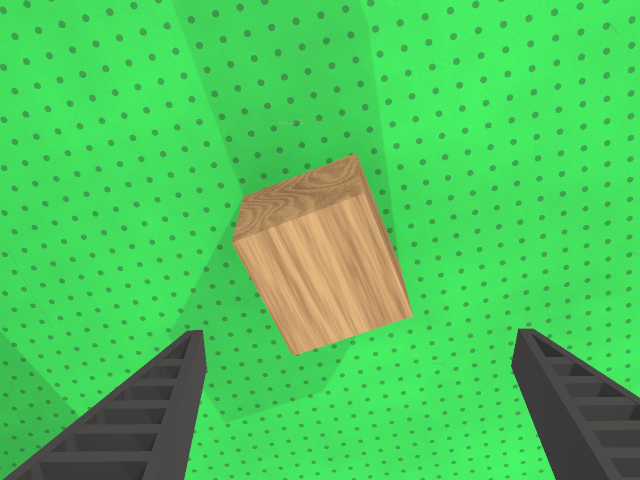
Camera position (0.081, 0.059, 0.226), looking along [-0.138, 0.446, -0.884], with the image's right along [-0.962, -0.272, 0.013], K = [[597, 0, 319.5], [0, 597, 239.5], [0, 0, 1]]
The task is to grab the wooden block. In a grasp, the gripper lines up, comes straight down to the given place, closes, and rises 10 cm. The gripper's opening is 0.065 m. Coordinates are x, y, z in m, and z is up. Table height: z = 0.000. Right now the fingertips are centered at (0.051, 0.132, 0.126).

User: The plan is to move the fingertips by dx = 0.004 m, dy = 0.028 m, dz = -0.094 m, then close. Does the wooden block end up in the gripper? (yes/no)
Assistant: yes
